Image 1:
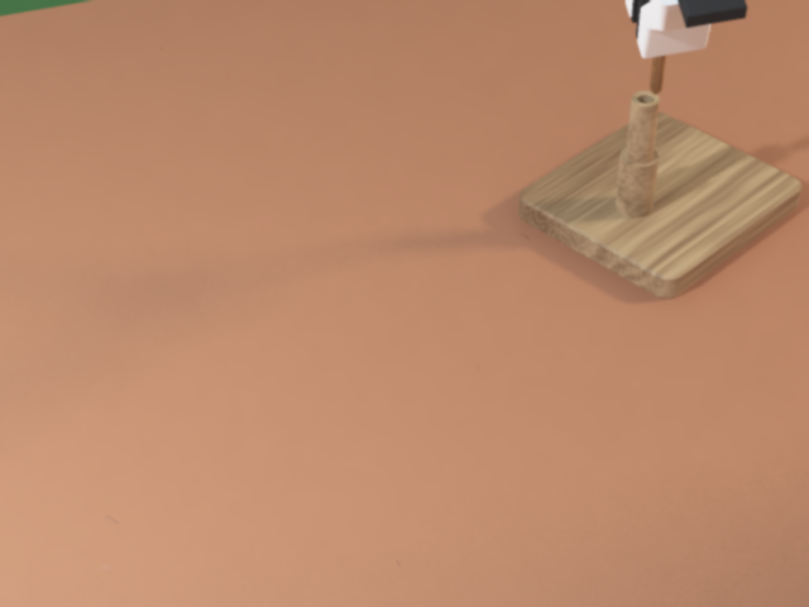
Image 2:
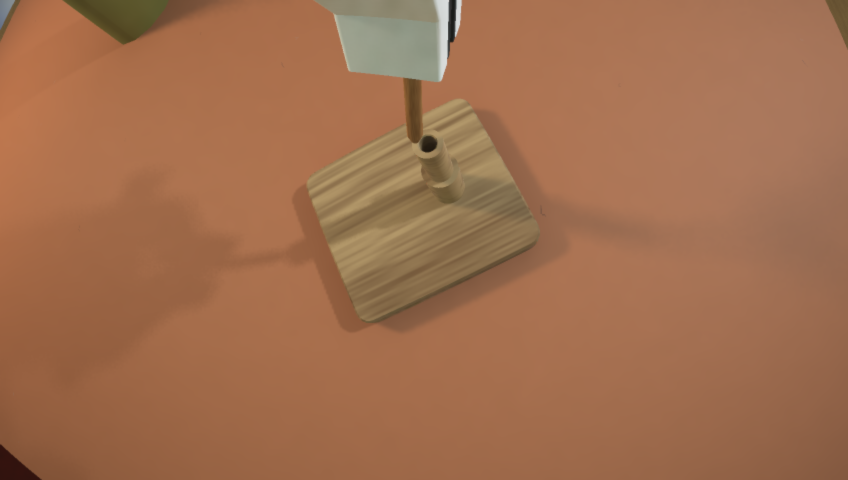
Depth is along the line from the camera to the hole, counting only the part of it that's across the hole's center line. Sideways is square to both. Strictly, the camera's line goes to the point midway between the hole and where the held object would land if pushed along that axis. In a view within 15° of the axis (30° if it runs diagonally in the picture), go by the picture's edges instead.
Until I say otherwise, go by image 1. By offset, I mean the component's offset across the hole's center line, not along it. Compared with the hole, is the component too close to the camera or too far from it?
Too far
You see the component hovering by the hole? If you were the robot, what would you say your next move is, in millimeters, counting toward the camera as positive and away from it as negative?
+1.4 mm
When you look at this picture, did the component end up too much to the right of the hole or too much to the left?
right
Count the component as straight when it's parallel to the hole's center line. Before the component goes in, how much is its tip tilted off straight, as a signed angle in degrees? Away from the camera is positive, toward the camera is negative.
+19.8°
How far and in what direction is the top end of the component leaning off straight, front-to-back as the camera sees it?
19.8° toward the camera
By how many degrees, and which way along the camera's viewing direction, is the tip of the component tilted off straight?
19.8° away from the camera
